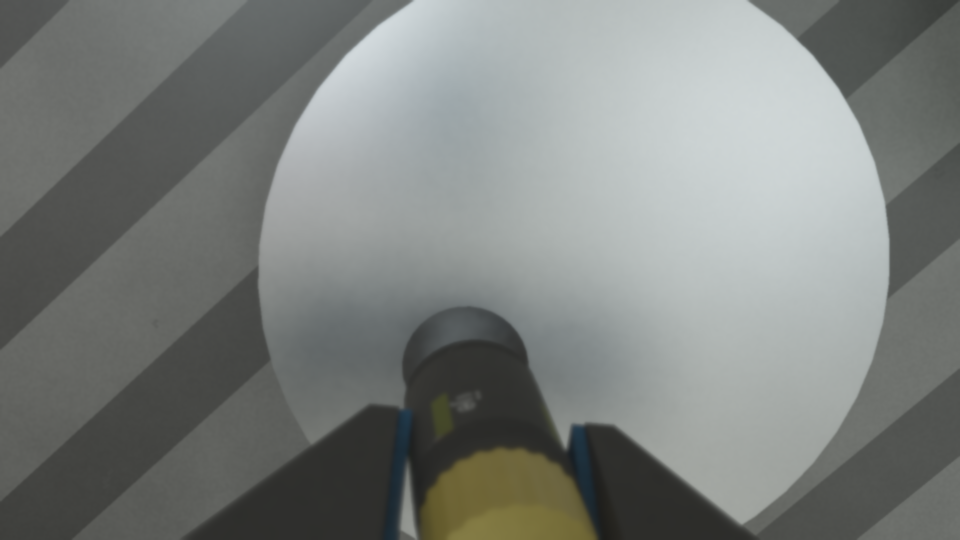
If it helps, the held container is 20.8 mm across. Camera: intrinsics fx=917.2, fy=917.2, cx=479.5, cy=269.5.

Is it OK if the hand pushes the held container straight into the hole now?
No. Swing the held container's back end 4° left and 8° towards the camera, pivoting on its leading end. Then push it straight in.
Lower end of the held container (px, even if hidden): (470, 396)
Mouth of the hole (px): (465, 368)
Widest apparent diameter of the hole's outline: 127 px
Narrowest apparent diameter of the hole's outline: 122 px
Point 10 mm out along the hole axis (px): (466, 385)
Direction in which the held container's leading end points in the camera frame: [-0.12, -0.30, 0.95]
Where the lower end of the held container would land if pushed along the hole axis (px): (468, 369)
